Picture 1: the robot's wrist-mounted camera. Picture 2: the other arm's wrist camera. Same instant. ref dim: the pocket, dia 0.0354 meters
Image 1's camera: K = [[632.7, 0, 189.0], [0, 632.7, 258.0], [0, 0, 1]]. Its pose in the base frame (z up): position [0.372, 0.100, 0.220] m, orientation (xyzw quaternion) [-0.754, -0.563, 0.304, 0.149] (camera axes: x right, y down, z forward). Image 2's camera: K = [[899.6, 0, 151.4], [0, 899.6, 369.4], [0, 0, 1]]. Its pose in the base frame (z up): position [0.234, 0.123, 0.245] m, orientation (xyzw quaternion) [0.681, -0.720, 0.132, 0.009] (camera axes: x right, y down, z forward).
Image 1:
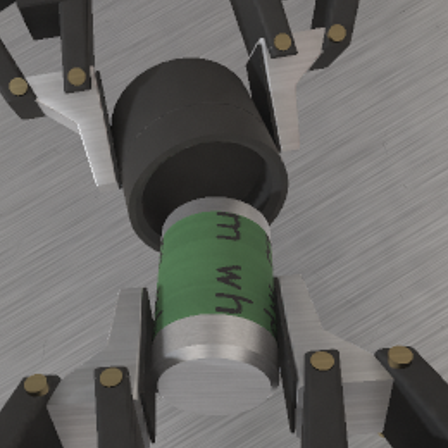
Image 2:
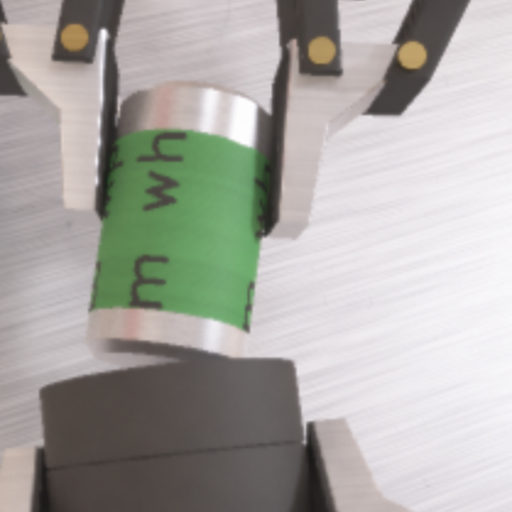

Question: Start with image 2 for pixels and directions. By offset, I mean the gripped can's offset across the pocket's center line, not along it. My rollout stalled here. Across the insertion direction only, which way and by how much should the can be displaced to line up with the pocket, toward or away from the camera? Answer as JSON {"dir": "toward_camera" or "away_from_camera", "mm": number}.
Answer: {"dir": "toward_camera", "mm": 8}

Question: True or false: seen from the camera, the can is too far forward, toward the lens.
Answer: False

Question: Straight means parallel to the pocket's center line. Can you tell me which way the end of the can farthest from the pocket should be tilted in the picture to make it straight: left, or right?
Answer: Left

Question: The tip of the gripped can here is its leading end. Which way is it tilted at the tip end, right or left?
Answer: left
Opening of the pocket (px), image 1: [209, 201]
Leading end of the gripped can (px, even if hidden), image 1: [216, 231]
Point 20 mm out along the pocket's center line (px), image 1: [228, 256]
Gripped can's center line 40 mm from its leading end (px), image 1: [214, 358]
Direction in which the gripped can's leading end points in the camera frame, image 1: [0.04, -0.75, 0.66]
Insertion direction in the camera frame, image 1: [-0.21, -0.72, 0.67]
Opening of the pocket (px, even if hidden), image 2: [167, 378]
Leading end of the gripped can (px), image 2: [162, 365]
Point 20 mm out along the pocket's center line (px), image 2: [154, 262]
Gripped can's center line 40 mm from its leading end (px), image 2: [193, 150]
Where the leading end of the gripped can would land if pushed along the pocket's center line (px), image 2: [164, 383]
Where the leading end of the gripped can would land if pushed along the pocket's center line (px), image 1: [213, 223]
